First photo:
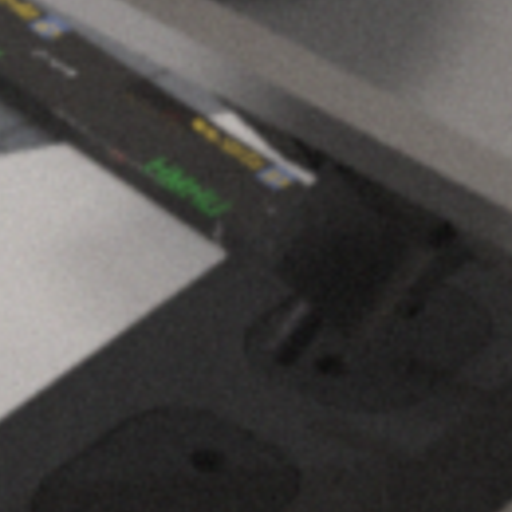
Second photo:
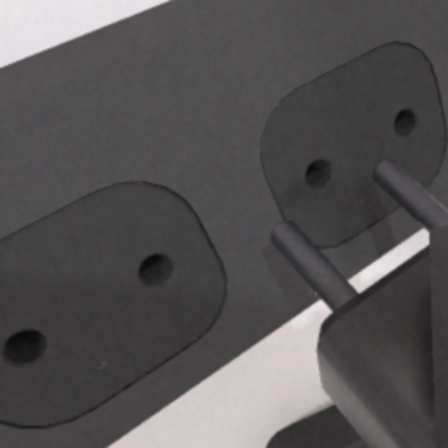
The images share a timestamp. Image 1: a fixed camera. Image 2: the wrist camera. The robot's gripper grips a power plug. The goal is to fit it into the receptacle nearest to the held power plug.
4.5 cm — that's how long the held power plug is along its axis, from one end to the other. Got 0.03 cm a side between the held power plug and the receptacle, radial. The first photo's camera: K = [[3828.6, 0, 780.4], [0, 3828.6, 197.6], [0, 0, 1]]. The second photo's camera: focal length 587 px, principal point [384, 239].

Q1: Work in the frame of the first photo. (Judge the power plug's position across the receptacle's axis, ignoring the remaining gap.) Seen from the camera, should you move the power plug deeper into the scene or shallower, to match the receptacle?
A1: Deeper
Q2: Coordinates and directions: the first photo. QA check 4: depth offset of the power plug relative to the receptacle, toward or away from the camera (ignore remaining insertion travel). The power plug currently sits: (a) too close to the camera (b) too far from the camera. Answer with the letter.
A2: a
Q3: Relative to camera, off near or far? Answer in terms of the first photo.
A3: Near
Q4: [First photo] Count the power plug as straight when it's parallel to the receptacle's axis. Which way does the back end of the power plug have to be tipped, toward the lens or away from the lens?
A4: Away from the lens
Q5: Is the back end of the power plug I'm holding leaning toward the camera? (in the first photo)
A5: Yes.
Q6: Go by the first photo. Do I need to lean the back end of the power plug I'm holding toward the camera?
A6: No.
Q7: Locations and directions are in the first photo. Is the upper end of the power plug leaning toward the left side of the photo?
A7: No
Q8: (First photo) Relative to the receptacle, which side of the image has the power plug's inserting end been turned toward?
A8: Left
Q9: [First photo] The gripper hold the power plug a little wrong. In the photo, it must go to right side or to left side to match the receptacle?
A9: Right side
